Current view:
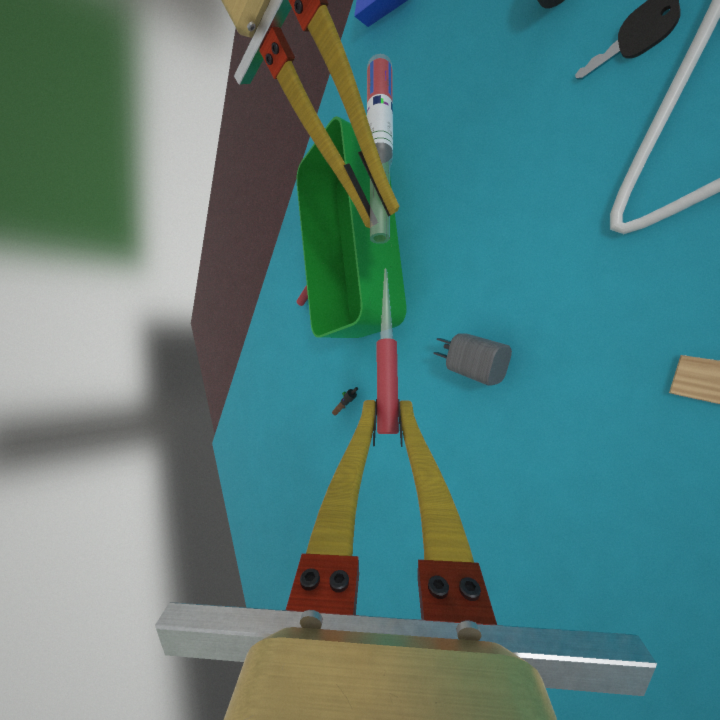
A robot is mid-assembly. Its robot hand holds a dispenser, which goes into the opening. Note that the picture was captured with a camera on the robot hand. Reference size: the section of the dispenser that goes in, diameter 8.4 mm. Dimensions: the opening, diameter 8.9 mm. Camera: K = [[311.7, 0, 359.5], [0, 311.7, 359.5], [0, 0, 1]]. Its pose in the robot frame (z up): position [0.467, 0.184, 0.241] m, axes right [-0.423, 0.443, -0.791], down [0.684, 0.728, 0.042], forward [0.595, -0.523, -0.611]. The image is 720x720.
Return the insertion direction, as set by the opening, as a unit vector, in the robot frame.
[-0.59, -0.80, -0.14]
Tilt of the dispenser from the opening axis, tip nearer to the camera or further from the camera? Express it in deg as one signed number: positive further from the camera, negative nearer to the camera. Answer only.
4
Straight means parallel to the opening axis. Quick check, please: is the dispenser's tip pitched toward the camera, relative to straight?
No
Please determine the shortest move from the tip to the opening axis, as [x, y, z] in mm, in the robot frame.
[1.7, -1.8, 3.0]
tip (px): (385, 269)
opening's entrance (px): (379, 238)
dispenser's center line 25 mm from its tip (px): (386, 303)
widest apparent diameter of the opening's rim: 13 px
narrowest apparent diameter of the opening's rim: 7 px
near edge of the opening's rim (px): (379, 234)
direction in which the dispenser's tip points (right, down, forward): [0.01, -0.97, 0.23]
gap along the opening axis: 22.5 mm
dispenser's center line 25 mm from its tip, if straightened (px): (385, 304)
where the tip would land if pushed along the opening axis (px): (385, 238)
